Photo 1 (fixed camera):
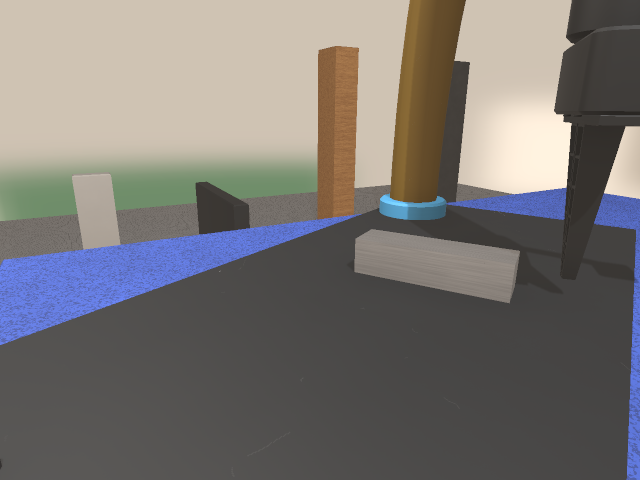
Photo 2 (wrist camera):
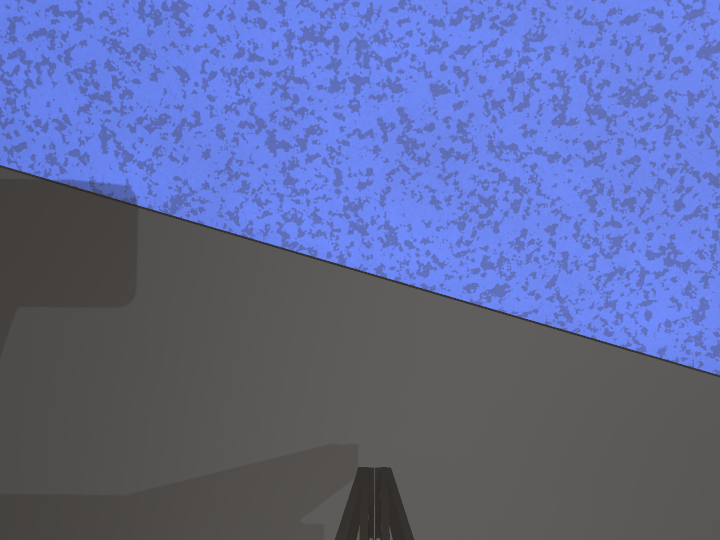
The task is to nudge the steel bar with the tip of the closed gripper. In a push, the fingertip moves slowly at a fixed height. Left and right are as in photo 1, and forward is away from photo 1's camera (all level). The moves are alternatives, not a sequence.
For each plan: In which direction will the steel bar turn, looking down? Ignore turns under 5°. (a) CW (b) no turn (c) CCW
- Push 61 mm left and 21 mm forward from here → b
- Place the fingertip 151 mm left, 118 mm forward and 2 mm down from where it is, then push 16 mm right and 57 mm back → c
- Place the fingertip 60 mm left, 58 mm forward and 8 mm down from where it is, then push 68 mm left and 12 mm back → c
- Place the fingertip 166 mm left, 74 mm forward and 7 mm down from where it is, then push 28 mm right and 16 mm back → b
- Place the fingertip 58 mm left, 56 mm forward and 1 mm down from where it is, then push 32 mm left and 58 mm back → a
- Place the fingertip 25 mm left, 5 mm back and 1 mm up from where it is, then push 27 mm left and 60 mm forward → c
